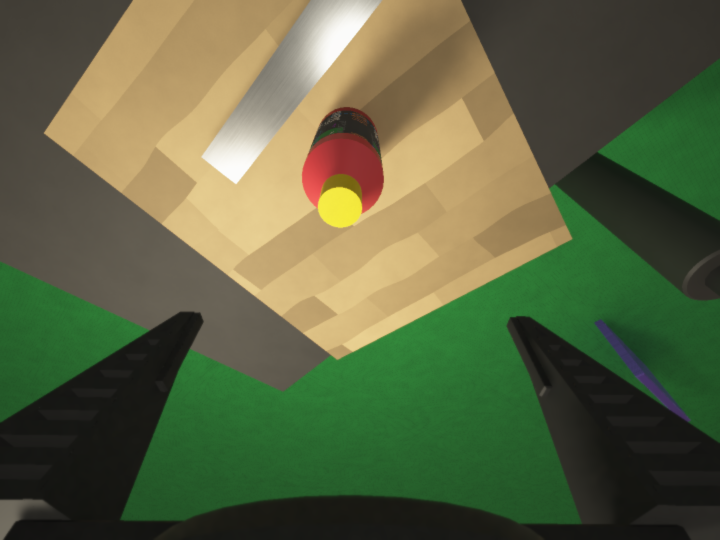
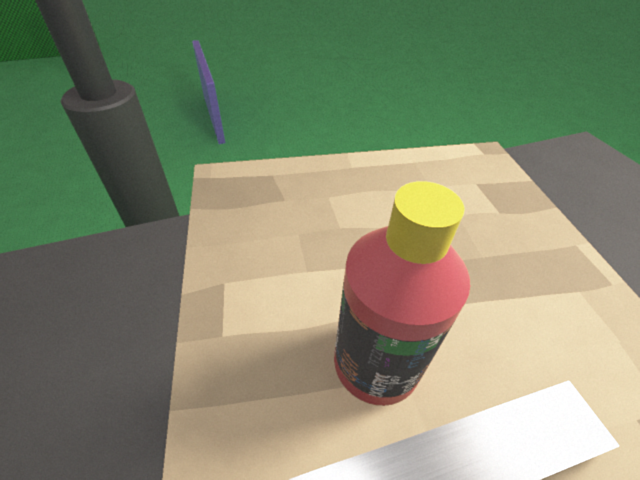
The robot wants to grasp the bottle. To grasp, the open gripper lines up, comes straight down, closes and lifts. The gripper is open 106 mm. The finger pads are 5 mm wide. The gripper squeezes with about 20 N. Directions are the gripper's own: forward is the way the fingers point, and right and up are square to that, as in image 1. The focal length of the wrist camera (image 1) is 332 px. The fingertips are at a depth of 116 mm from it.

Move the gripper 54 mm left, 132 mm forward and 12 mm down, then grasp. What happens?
A finger hits the bottle on the way in.

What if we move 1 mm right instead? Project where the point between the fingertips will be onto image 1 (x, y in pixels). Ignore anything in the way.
(357, 318)

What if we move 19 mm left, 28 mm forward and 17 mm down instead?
(313, 299)

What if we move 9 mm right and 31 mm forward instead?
(379, 266)

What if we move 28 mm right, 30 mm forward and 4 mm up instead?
(424, 259)

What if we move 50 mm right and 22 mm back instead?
(522, 373)

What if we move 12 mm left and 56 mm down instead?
(328, 406)

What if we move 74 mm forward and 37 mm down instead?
(356, 274)

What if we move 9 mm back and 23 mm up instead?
(356, 284)
